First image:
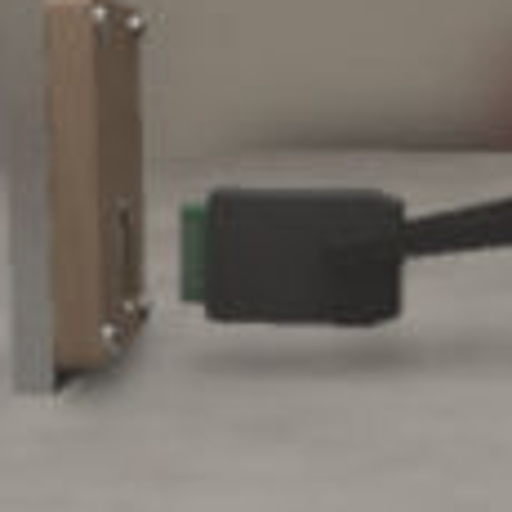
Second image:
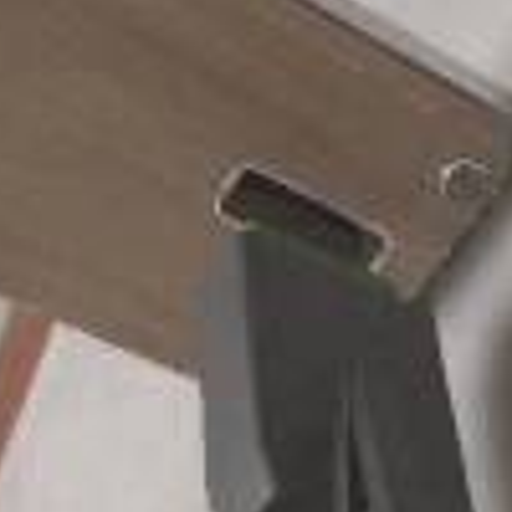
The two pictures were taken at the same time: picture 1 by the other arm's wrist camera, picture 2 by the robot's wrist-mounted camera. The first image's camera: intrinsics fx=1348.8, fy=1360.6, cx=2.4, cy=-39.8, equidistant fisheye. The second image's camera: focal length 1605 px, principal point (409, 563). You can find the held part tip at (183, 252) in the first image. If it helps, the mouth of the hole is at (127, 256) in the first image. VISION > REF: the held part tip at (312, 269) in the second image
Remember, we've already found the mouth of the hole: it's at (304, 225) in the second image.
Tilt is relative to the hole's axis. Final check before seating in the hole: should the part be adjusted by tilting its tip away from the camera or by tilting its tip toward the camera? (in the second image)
It should be adjusted by tilting its tip 4° away from the camera.
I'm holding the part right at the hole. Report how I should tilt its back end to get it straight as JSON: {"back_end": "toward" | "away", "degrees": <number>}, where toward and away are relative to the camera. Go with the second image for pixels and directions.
{"back_end": "toward", "degrees": 4}
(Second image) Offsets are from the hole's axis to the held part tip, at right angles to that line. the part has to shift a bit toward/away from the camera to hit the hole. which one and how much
away, 1.2 mm
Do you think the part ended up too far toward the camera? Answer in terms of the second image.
Yes
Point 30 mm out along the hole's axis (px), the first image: (268, 254)
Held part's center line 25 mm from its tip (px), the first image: (300, 256)
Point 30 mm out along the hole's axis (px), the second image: (325, 370)
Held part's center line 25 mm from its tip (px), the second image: (331, 412)
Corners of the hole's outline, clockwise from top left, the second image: (244, 163), (392, 239), (361, 282), (214, 210)
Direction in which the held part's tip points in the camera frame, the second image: [-0.12, -0.75, 0.65]
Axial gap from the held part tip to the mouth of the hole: 0.0118 m
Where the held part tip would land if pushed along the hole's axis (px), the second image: (305, 216)
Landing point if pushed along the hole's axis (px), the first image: (128, 253)
